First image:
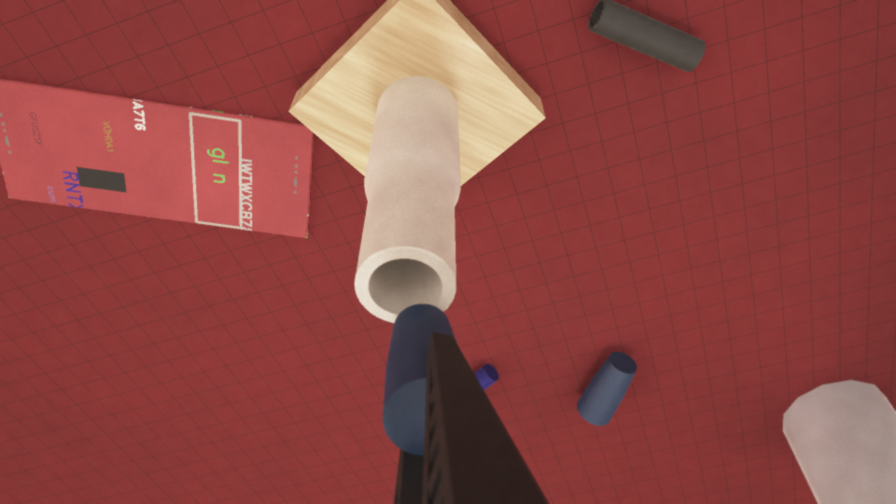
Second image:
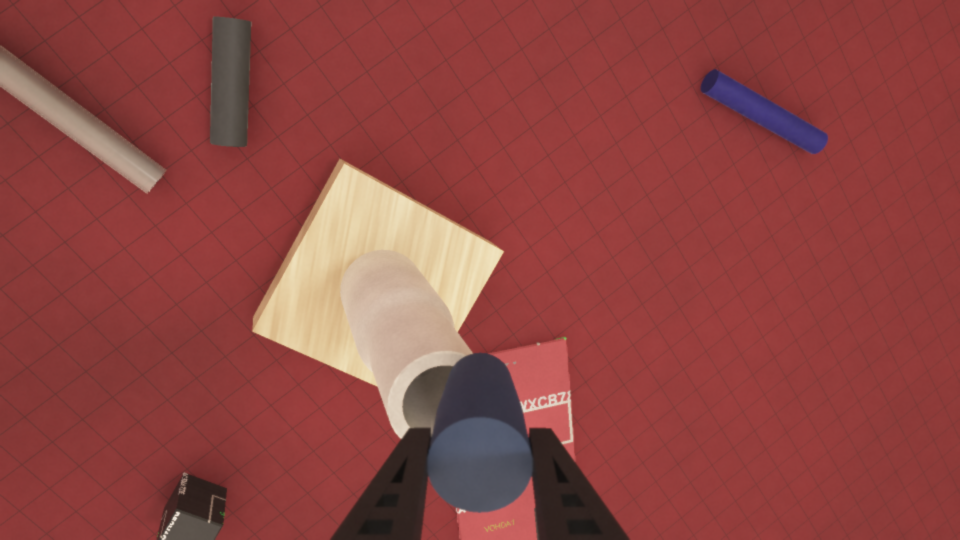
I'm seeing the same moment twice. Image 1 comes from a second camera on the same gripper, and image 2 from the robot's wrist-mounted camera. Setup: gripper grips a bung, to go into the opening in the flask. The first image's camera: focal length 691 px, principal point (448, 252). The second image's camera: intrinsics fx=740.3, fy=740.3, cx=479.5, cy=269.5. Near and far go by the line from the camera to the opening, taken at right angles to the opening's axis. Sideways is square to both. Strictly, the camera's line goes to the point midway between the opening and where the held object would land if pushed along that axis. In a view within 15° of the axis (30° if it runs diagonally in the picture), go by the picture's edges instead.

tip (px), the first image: (421, 329)

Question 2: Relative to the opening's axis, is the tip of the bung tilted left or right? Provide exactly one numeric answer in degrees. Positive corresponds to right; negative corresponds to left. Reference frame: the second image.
13.5
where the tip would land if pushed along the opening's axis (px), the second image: (474, 374)

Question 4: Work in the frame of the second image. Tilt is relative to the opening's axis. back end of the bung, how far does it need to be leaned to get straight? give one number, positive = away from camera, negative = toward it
+7.5°

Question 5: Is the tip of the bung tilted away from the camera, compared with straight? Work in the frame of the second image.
Yes
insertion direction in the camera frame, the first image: [0.00, -0.60, 0.80]

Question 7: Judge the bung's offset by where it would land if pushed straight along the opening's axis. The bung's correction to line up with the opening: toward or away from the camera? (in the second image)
Away
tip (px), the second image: (479, 382)
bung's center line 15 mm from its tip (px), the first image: (424, 359)
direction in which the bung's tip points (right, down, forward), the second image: [0.00, -0.25, 0.97]
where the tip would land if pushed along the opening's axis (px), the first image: (422, 315)
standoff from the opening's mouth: 5.3 mm
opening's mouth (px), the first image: (405, 288)
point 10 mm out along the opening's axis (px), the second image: (451, 420)
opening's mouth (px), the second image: (441, 402)
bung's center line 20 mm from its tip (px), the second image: (479, 420)
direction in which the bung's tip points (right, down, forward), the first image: [-0.08, -0.38, 0.92]
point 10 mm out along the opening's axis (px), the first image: (403, 314)
